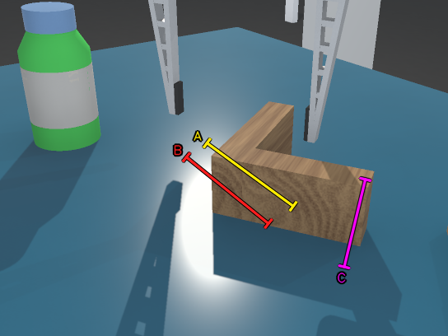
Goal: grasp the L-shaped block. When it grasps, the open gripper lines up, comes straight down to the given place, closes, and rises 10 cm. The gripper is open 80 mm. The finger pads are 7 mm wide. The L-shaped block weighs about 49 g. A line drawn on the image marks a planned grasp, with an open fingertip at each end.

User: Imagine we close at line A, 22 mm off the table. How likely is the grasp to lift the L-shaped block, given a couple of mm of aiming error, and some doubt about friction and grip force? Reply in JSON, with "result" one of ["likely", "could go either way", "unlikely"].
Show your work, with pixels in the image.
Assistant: Open fingertips: (207, 143) and (293, 206)
Way in: clear.
The fingers overlap it by 12 mm from their tips.
They meet a corner or a slope.
That's too steep for friction to hold.
Answer: {"result": "unlikely"}
